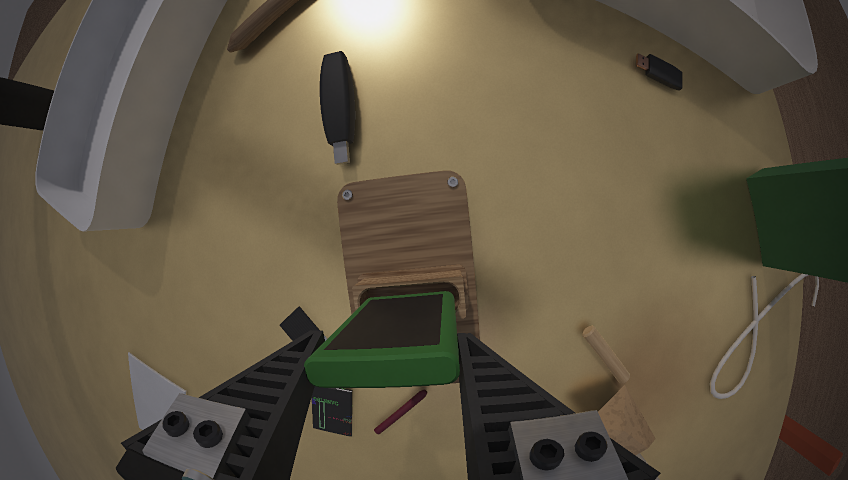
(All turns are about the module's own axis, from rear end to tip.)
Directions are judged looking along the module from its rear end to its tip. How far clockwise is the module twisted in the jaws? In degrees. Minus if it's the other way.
-6.1
